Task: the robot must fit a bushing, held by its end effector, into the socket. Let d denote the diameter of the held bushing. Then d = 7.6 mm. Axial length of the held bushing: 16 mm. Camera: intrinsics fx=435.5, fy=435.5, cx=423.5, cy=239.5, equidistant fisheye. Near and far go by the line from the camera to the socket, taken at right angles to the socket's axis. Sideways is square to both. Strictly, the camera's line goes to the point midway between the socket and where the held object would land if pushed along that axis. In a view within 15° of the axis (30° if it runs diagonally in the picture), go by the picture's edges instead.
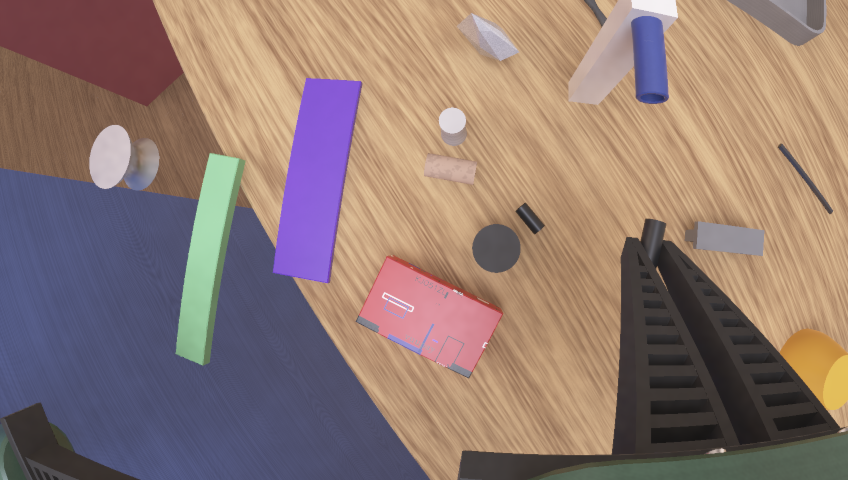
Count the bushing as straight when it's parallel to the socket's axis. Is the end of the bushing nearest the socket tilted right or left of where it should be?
right
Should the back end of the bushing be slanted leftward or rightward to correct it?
It should be slanted rightward.
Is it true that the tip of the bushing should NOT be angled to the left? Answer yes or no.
no
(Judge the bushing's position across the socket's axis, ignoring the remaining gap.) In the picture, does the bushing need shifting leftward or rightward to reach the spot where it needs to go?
It needs shifting leftward.
